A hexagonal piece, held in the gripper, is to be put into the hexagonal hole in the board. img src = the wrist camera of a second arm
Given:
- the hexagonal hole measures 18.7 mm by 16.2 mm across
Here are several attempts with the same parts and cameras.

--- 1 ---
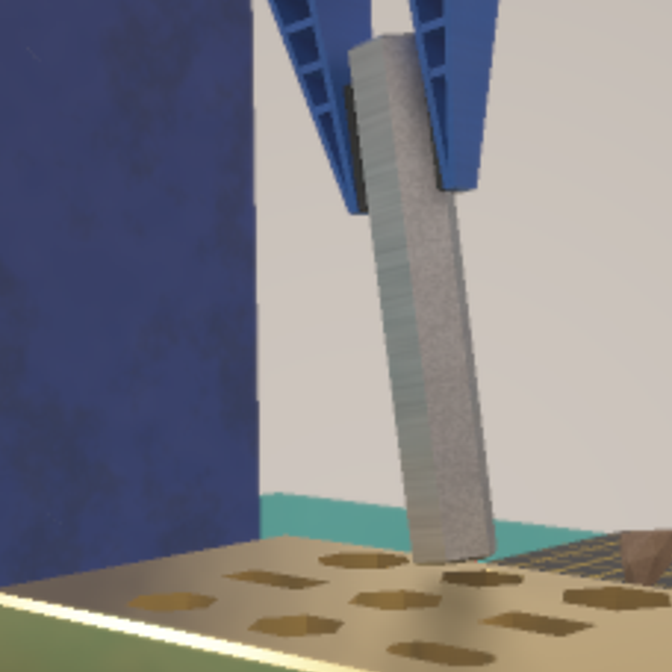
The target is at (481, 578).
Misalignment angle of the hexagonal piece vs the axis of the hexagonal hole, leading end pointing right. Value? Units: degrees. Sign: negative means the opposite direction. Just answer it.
+8
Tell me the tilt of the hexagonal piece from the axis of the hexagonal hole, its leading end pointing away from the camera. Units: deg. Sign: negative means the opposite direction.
-5
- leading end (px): (456, 560)
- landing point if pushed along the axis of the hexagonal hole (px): (455, 577)
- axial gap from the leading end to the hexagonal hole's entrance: 3.5 mm

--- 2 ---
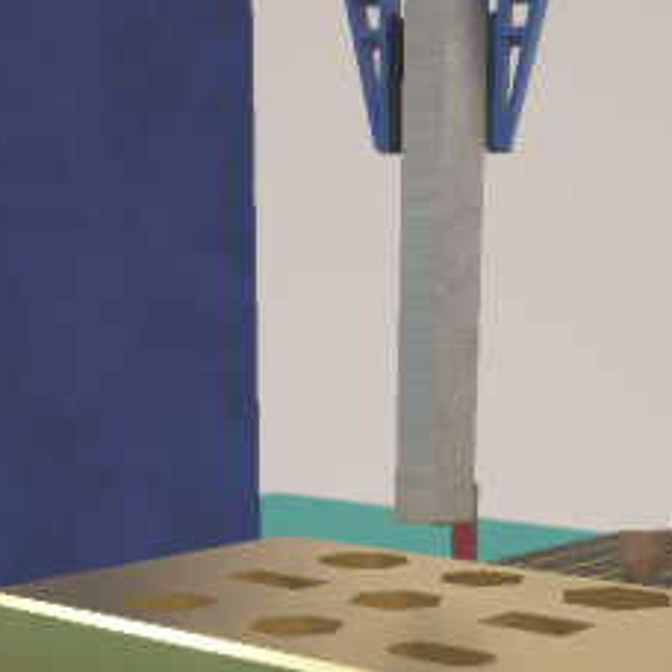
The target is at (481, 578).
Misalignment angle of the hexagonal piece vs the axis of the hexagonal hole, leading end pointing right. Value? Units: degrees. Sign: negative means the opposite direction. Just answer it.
-1
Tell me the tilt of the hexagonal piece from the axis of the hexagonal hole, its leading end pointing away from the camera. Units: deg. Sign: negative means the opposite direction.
-1
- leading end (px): (434, 520)
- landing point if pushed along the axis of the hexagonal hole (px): (433, 576)
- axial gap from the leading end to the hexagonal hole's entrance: 11.4 mm

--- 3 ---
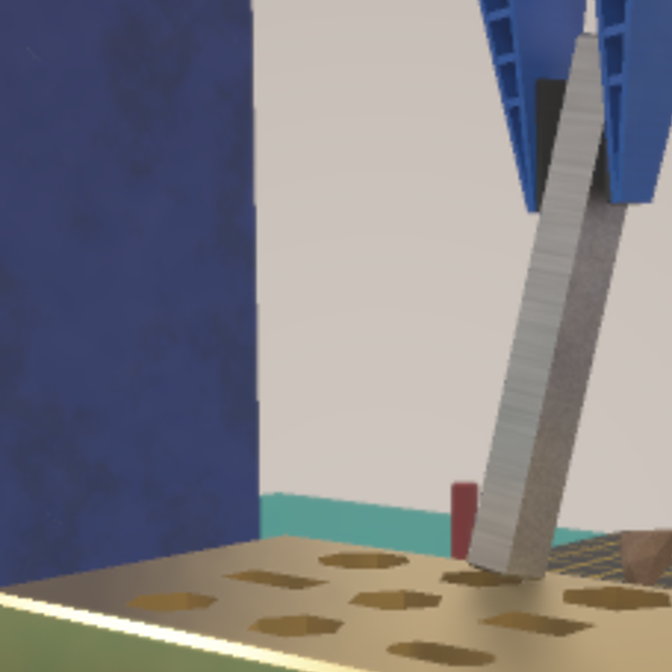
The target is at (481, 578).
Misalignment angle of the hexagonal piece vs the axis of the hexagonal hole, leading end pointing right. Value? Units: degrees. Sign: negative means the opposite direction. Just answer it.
-11
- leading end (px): (504, 570)
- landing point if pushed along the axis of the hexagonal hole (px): (504, 580)
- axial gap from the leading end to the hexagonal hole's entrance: 2.0 mm

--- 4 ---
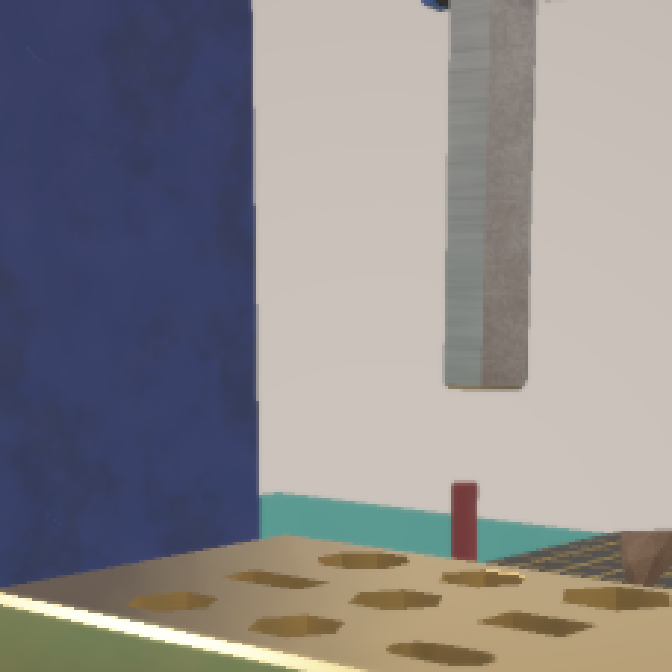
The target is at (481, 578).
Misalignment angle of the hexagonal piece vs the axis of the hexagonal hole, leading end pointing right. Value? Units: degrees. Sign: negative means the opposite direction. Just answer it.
0
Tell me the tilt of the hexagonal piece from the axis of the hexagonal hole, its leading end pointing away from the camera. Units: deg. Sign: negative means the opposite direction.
0
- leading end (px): (485, 388)
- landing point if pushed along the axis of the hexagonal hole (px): (482, 577)
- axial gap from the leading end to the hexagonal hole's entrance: 37.6 mm

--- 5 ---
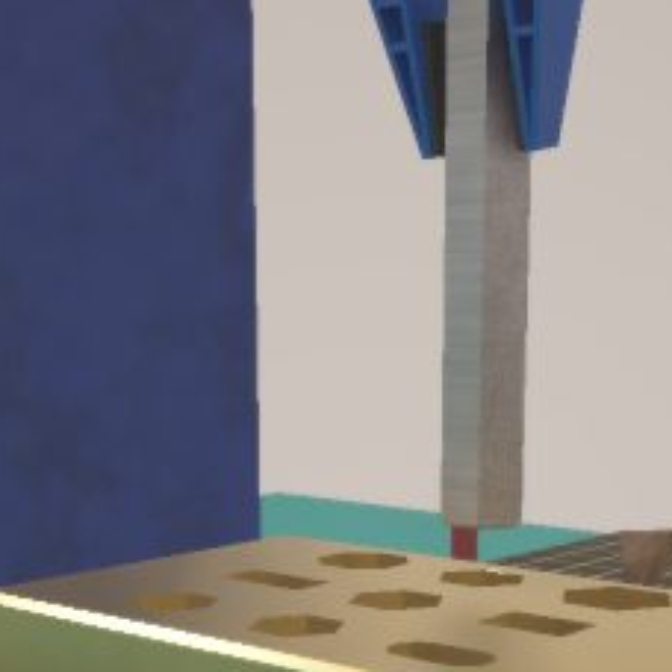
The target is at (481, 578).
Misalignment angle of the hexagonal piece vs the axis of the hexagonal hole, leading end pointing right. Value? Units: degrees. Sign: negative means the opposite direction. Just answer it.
0
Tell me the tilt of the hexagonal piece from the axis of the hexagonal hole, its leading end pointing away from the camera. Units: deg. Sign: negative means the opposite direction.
0
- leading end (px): (481, 523)
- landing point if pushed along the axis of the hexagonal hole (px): (480, 577)
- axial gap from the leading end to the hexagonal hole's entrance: 11.0 mm

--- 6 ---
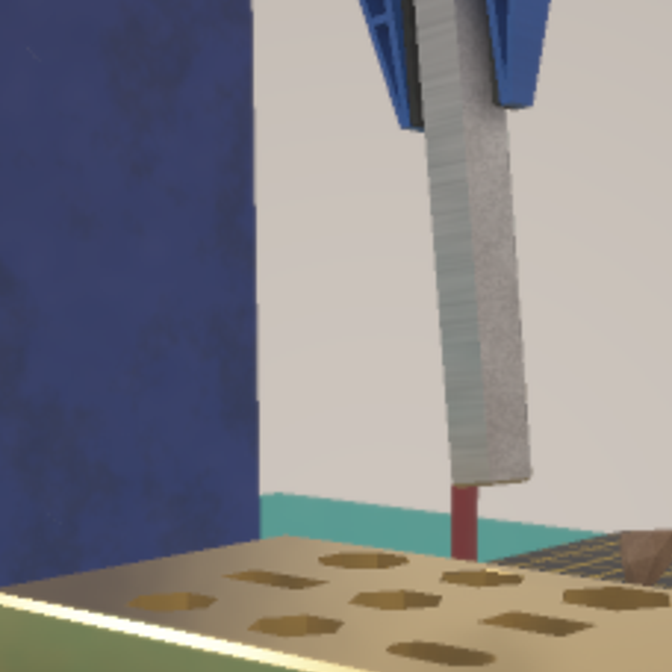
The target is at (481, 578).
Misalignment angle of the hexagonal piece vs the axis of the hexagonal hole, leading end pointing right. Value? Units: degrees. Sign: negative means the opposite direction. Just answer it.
+5
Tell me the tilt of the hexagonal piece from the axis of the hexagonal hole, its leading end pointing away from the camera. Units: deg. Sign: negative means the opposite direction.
-4
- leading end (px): (492, 483)
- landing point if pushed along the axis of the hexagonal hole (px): (490, 576)
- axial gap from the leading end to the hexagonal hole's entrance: 18.7 mm

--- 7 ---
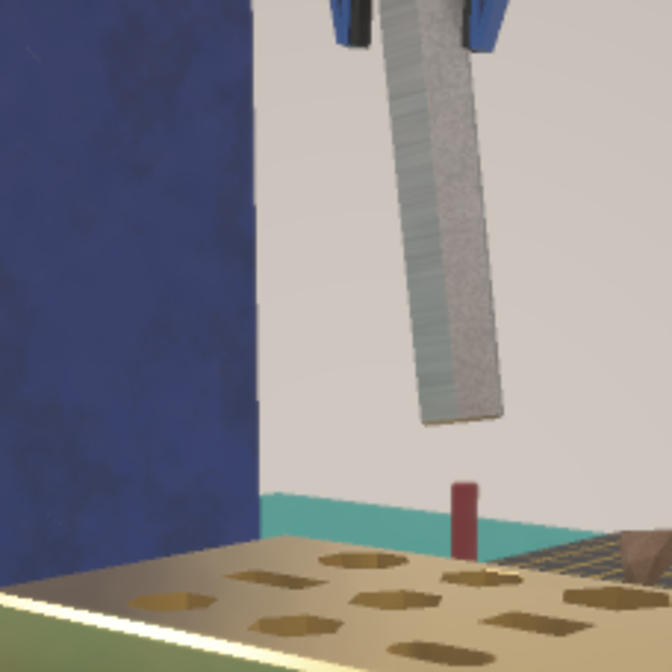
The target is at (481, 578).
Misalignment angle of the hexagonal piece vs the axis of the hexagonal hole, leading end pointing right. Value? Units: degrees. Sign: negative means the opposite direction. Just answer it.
+7
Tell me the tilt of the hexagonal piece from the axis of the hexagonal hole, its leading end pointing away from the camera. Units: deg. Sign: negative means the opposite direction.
-5
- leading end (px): (463, 422)
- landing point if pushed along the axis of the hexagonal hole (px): (461, 578)
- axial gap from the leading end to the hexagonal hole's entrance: 31.0 mm

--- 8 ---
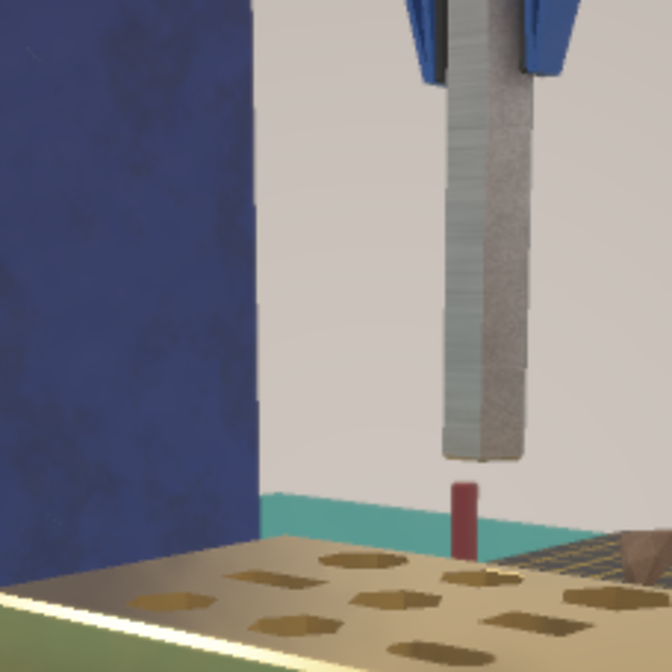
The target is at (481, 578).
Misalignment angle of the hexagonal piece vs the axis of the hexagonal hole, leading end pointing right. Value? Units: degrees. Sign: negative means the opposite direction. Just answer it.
0
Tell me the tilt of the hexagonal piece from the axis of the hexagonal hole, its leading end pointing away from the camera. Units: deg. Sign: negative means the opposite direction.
0
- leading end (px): (484, 457)
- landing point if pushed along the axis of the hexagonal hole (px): (481, 578)
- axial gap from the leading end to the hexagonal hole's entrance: 24.1 mm
